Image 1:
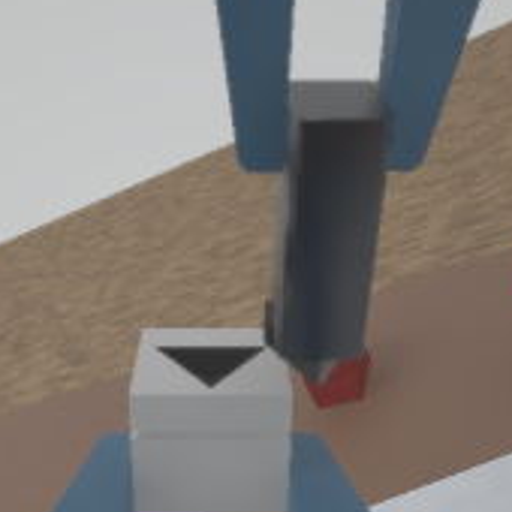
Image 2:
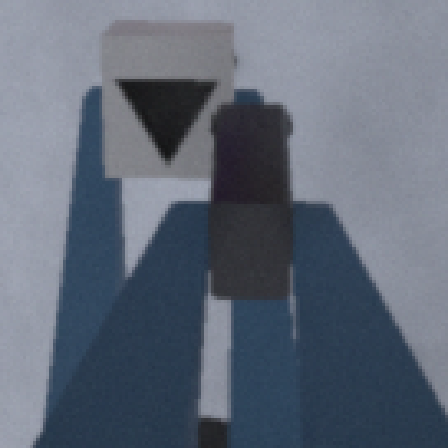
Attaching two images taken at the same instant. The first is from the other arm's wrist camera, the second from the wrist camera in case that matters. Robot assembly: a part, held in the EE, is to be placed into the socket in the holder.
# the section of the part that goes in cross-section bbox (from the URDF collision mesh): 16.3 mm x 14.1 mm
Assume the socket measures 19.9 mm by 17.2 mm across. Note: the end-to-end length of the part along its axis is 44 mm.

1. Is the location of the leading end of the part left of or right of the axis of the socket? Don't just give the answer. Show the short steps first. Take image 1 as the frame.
Tip at x=311, y=357, socket at x=210, y=358
Gap along the axis ≈ 2.0 mm
Pushed straight in, it lands at x=311, y=368
Its miss has a component of 100.6 px right
Scale that way ≈ 5.67 px/mm
Offset = 100.6 / 5.67 = 17.7 mm
Final answer: Right
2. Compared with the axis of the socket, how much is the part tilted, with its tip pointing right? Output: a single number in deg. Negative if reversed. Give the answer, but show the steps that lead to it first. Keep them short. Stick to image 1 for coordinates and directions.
Tip at x=311, y=357
30 mm back along its center line: x=326, y=193
If it were straight, that would be at x=322, y=182
The difference has a component of 2.6 px right
At about 6.53 px/mm, that's 2.6 / 6.53 = 0.4 mm
Its back end leans asin(0.4 / 30) = 1° that way, so its tip points left
Final answer: -1
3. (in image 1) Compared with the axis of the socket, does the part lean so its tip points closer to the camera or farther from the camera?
Farther
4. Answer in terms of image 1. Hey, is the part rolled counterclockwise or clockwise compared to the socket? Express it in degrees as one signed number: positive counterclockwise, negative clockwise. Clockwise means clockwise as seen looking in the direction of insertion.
+1
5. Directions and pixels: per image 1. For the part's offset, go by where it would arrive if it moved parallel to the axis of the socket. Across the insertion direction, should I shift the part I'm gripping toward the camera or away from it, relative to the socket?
I should shift it away from the camera.
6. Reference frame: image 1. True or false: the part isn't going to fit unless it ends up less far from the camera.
False
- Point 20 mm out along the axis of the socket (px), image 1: x=210, y=249
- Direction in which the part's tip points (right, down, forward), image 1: [0.00, 0.80, 0.59]
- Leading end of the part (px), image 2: x=251, y=133
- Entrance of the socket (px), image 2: x=167, y=109
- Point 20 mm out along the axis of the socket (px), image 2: x=157, y=134
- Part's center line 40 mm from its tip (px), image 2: x=250, y=239
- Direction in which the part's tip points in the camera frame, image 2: [-0.01, -0.50, 0.87]
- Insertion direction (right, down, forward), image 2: [-0.02, -0.32, 0.95]
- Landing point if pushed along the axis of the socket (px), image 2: x=251, y=130
